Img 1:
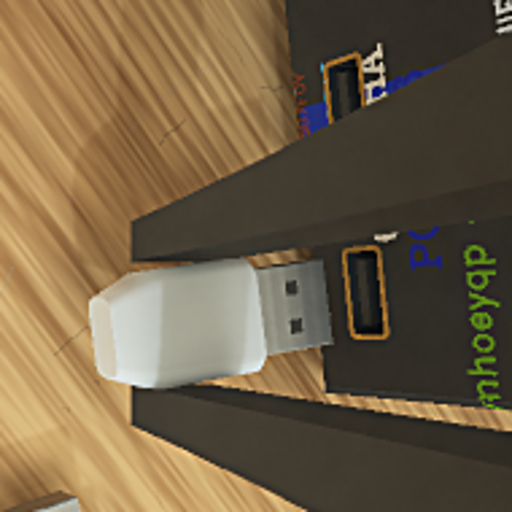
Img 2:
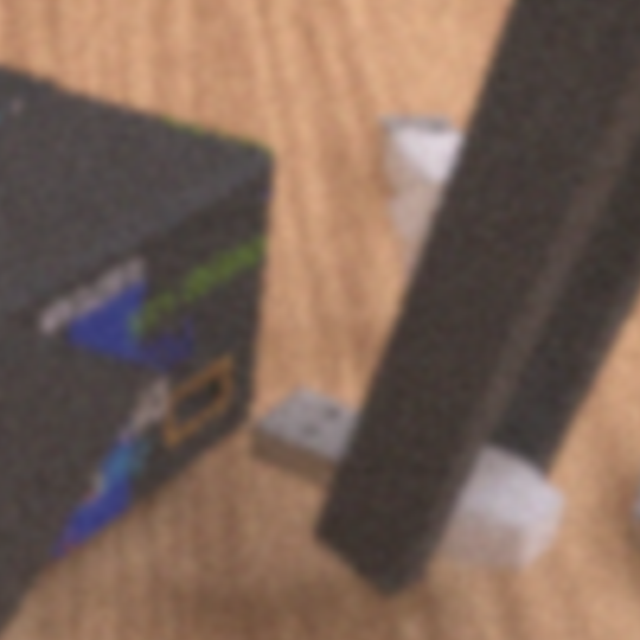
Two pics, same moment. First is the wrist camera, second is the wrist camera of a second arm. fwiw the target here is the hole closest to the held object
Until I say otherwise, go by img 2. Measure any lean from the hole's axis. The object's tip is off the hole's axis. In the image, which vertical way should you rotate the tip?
Down
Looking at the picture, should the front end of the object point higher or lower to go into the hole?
lower
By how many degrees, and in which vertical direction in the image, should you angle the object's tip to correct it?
4° down
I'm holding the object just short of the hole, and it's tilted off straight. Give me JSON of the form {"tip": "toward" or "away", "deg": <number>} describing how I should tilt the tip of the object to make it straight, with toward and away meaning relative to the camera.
{"tip": "away", "deg": 4}
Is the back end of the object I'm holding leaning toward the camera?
No.
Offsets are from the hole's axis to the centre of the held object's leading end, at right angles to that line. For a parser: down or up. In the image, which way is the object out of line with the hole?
up
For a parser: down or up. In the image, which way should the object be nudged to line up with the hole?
down
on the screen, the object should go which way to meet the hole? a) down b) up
a
